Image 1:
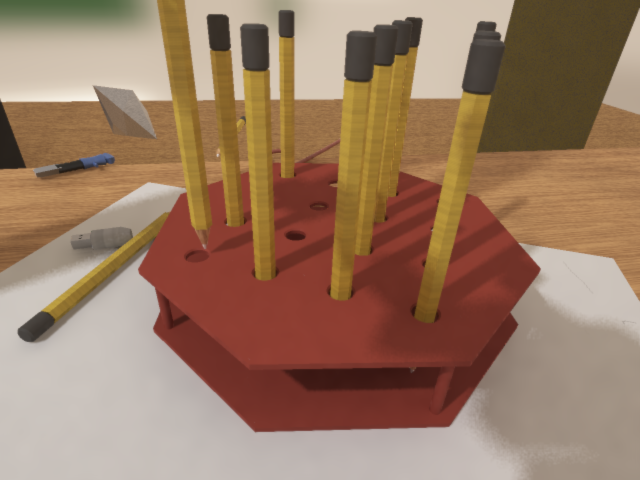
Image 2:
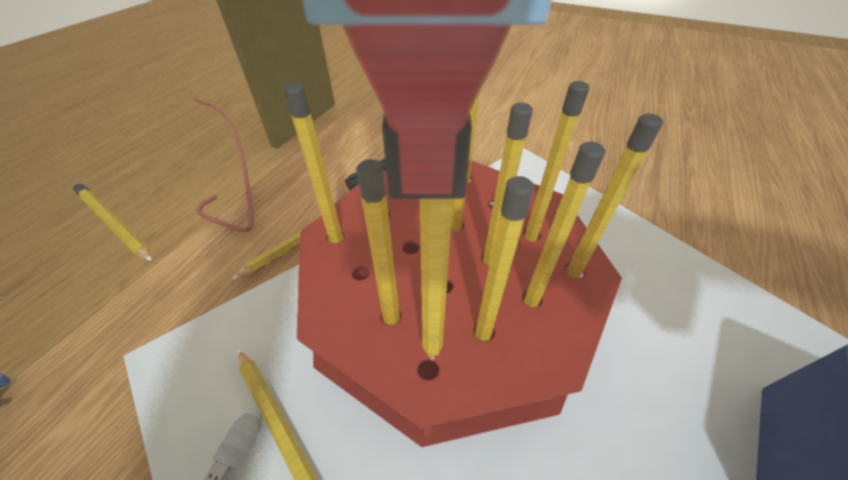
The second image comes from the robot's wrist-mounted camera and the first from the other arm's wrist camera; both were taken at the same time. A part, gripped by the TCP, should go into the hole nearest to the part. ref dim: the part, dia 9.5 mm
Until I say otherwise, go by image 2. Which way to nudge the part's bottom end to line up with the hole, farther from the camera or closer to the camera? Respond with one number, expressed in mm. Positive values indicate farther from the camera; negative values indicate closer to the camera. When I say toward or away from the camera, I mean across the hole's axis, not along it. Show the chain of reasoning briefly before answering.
Image 2: lower end at x=432, y=358, hole at x=428, y=368
Image 1: lower end at x=205, y=248, hole at x=197, y=254
Let g be the gap along the axis, d the offset away from image 2's camera, and s the offset to the right in image 2
s ≈ 1.9 mm
In image 2 it looks 4.8 mm out along the axis: 0.38 g + 0.92 d - 0.01 s = 4.8
In image 1 it looks 2.5 mm out along the axis: 0.84 g + 0.15 d - 0.53 s = 2.5
Solving: g = 3.5 mm, d = 3.8 mm
So: -3.8
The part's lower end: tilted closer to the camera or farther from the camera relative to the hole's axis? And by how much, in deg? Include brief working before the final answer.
Lower end at x=432, y=358
50 mm back along its center line: x=433, y=307
If it were straight, that would be at x=433, y=307
The difference has a component of 0.0 px closer to the camera
At about 2.11 px/mm, that's 0.0 / 2.11 = 0.0 mm
Its upper end leans asin(0.0 / 50) = 0° that way
So: 0°
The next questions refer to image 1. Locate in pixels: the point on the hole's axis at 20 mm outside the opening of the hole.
x=192, y=219
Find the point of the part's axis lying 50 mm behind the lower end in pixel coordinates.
x=191, y=151
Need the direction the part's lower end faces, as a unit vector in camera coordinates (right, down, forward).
[-0.04, 0.85, 0.53]
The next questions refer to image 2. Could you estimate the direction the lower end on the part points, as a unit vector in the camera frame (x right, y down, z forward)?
[0.00, 0.66, 0.75]
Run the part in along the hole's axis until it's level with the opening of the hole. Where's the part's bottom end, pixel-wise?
x=432, y=361
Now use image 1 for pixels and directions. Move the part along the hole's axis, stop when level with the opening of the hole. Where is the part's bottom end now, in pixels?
x=206, y=254
